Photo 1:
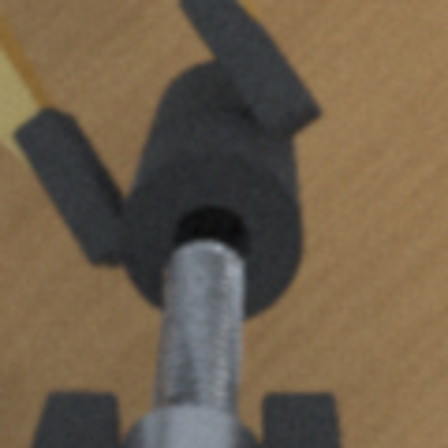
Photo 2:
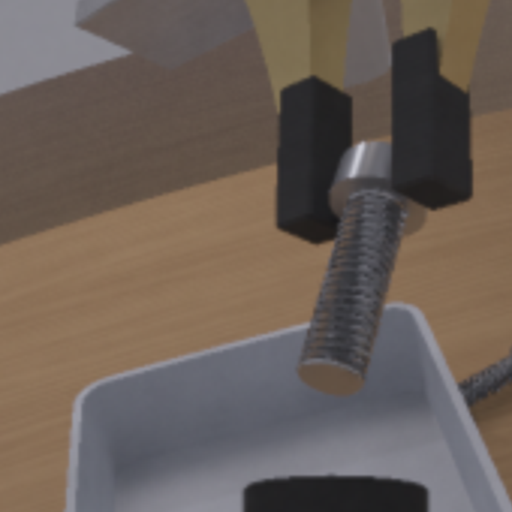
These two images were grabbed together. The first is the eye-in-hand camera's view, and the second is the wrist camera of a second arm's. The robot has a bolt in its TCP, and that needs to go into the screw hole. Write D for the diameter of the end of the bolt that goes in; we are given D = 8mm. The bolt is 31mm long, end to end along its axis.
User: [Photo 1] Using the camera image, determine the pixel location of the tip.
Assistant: (205, 271)
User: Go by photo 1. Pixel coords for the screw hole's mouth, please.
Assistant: (210, 242)
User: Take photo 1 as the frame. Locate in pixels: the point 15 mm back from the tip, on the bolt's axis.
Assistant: (197, 375)
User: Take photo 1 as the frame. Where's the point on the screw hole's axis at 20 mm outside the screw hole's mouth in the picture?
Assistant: (203, 313)
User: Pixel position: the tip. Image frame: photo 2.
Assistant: (329, 379)
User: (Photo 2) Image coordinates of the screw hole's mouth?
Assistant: (336, 488)
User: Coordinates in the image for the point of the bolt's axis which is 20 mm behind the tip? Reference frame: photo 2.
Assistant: (368, 239)
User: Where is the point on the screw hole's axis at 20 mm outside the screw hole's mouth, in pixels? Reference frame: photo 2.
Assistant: (337, 316)
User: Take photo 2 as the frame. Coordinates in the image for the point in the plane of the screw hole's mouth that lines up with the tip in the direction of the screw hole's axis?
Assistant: (328, 486)
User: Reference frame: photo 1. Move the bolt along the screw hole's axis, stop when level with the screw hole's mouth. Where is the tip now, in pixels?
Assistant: (210, 231)
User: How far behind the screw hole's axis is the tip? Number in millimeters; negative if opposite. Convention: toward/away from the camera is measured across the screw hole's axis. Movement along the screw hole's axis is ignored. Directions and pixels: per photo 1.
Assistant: -1.4
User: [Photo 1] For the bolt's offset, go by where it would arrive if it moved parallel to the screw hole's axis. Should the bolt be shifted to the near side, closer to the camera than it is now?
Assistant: No
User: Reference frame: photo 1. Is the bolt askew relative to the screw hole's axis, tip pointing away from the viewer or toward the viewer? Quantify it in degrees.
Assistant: 19 degrees toward
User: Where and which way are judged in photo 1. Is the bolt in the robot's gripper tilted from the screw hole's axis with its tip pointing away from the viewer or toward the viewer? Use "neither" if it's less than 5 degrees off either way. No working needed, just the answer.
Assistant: toward
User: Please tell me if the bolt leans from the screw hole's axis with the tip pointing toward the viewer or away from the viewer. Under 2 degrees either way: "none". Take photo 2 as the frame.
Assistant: toward
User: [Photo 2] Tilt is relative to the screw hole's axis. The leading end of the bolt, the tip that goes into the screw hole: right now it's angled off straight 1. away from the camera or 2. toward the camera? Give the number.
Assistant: 2
